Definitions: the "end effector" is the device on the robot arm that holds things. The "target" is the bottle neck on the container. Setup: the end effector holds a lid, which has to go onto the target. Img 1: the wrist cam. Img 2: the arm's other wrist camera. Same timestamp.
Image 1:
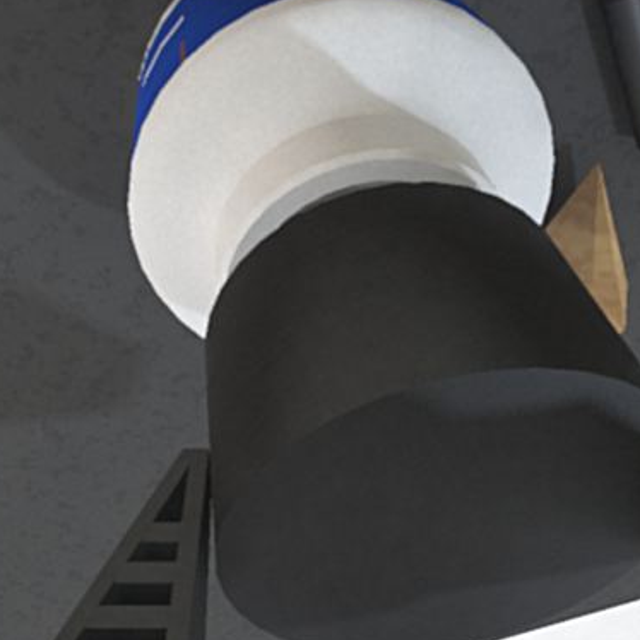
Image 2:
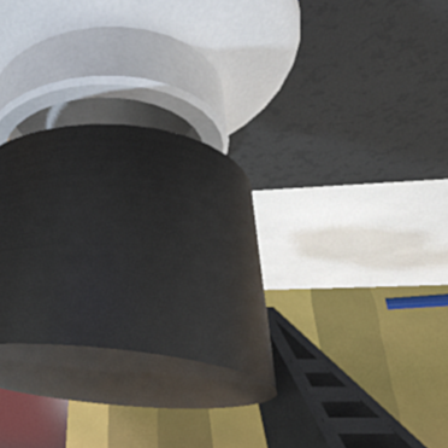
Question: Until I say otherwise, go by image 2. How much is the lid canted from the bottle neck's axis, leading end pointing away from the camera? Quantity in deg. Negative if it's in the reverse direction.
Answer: 0
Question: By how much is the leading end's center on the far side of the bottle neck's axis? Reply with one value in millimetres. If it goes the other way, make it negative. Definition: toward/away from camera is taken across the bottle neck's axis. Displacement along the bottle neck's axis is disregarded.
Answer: -0.6
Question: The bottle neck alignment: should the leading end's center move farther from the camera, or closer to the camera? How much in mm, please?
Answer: 0.6 mm farther
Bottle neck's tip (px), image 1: (371, 291)
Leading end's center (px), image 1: (387, 341)
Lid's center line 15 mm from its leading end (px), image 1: (417, 431)
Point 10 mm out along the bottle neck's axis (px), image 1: (388, 340)
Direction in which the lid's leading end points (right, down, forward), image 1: [-0.12, -0.64, 0.76]
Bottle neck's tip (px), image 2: (100, 159)
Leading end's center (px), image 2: (99, 205)
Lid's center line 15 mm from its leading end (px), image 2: (96, 290)
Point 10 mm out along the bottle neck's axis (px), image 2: (98, 209)
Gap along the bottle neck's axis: 9.5 mm
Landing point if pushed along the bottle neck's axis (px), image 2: (100, 157)
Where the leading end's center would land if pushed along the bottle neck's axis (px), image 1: (371, 294)
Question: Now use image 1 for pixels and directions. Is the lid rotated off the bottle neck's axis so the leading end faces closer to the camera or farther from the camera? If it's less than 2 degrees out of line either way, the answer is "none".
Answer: none
